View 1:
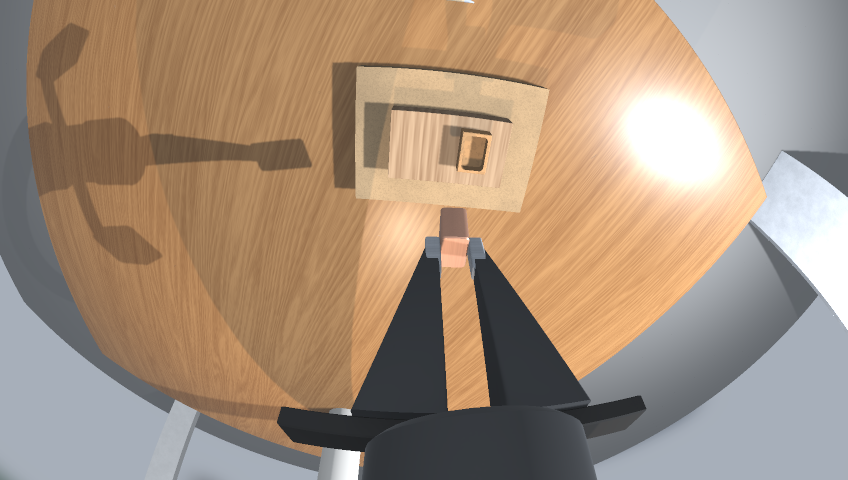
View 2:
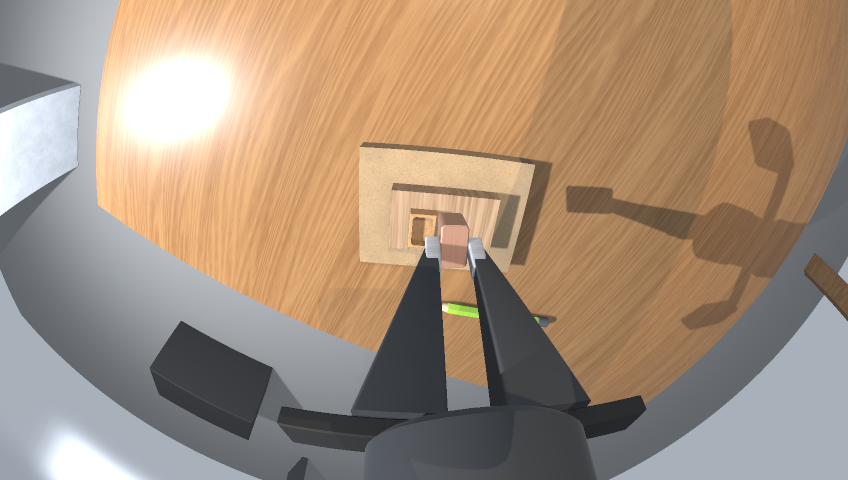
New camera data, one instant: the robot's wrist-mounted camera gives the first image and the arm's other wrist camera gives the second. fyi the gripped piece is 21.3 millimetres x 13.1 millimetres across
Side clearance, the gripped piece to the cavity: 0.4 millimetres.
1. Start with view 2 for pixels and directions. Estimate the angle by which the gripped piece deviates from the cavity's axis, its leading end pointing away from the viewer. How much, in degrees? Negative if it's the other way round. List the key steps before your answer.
If it were straight, the gripped piece would be seen about 30° from end-on
It's seen about 20° from end-on
Its rear end leans 30 - 20 = 10° toward the viewer, so its leading end points away from the viewer
Answer: +10
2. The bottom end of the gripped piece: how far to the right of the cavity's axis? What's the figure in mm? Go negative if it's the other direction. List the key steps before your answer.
Leading end at (449, 231), cavity at (421, 232)
Gap along the axis ≈ 41.7 mm
Pushed straight in, it lands at (445, 200)
Its miss has a component of 25.1 px to the right
Scale that way ≈ 1.5 px/mm
Offset = 25.1 / 1.5 = 16.7 mm
Answer: +16.7
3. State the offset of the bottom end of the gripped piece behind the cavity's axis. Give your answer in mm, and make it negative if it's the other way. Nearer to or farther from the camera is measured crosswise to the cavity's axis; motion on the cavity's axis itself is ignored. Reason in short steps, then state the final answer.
View 2: leading end at (449, 231), cavity at (421, 232)
View 1: leading end at (452, 222), cavity at (474, 153)
Let g be the gap along the axis, d the offset away from view 2's camera, and s the offset to the right in view 2
s ≈ 16.7 mm
In view 2 it looks -0.4 mm out along the axis: 0.49 g + 0.87 d - 0.07 s = -0.4
In view 1 it looks 29.1 mm out along the axis: 0.36 g - 0.87 d - 0.33 s = 29.1
Solving: g = 41.6 mm, d = -22.6 mm
Answer: -22.6
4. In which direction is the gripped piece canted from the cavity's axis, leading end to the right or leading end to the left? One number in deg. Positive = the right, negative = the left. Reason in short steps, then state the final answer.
Leading end at (449, 231)
20 mm back along its center line: (454, 246)
If it were straight, that would be at (452, 252)
The difference has a component of 1.5 px to the right
At about 2.11 px/mm, that's 1.5 / 2.11 = 0.7 mm
Its rear end leans asin(0.7 / 20) = 2° that way, so its leading end points to the left
Answer: -2
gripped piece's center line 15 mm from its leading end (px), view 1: (453, 243)
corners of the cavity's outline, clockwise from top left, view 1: (465, 135), (488, 138), (482, 171), (460, 169)
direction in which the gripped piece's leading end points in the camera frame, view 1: [0.04, -0.71, 0.70]
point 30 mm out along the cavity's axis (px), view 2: (421, 256)
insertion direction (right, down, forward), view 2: [0.00, -0.51, 0.86]
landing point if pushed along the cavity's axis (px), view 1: (447, 188)
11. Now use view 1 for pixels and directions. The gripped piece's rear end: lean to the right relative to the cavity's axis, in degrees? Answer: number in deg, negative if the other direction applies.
-4
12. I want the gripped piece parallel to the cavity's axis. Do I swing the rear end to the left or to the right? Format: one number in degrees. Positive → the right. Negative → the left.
+4
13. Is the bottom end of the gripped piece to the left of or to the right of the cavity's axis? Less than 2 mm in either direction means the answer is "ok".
left
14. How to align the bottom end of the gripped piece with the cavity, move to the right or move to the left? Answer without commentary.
right
